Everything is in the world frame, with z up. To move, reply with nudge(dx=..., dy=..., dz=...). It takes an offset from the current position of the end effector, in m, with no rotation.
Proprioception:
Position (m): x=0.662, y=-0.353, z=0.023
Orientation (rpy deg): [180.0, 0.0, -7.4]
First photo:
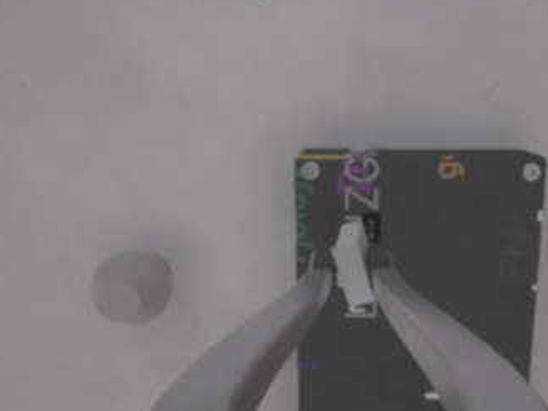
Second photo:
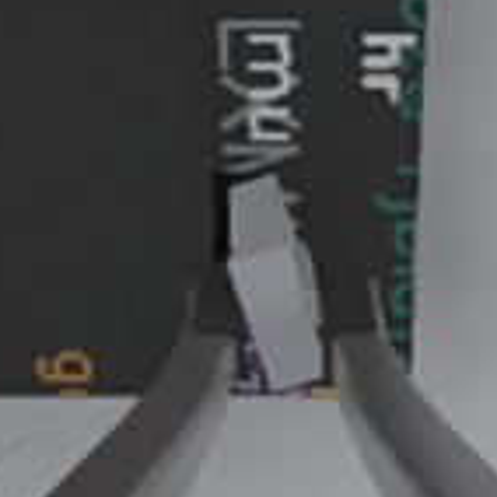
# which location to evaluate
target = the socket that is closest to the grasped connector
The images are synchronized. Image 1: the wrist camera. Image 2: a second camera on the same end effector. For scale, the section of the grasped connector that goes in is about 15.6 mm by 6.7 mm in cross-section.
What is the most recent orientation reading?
[180.0, 0.0, -7.4]
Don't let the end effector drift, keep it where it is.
nudge(dx=0.000, dy=0.000, dz=0.000)
